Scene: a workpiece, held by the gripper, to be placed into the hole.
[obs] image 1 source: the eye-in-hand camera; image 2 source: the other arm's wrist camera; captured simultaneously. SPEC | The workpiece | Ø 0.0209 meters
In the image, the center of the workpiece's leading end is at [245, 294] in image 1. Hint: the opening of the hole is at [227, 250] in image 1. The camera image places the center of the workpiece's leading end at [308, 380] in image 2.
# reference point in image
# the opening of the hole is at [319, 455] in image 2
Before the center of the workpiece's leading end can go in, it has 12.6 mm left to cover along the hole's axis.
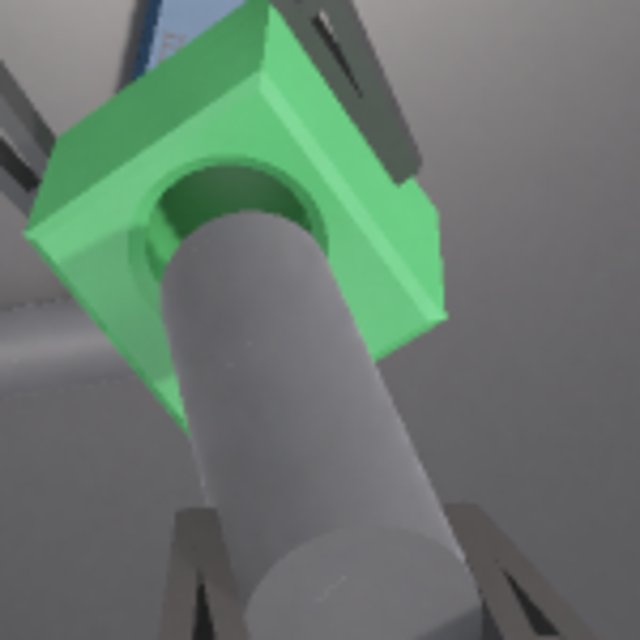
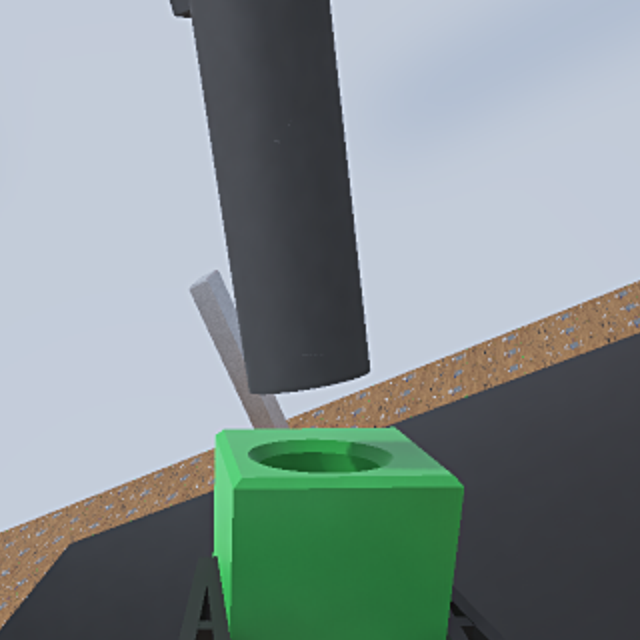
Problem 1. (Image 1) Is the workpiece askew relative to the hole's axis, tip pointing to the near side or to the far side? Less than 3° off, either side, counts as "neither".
Far side
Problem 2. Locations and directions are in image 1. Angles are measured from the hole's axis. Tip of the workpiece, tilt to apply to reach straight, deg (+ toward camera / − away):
5°
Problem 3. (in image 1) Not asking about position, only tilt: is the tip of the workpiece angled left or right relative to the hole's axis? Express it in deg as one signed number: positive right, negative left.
-10
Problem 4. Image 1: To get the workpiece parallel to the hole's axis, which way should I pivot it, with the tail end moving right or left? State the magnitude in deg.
10° left
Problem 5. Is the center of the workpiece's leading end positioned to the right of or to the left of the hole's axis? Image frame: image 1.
Right
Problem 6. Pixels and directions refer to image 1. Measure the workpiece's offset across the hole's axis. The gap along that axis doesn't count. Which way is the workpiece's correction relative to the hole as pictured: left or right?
Left
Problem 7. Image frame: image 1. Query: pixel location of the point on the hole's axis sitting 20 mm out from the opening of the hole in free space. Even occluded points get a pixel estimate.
[217, 320]
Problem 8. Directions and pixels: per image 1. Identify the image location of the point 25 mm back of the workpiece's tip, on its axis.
[274, 378]
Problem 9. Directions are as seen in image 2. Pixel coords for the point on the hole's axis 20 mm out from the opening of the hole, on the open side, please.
[326, 337]
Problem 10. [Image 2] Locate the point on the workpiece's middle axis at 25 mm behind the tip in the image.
[288, 227]
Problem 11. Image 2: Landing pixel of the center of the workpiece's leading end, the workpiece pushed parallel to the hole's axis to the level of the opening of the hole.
[305, 452]
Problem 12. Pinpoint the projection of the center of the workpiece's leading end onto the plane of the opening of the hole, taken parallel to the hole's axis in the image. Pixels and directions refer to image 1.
[250, 251]
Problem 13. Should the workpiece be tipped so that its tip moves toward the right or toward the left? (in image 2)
Its tip should move toward the left.
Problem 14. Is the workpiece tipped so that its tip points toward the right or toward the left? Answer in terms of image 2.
Its tip points toward the right.
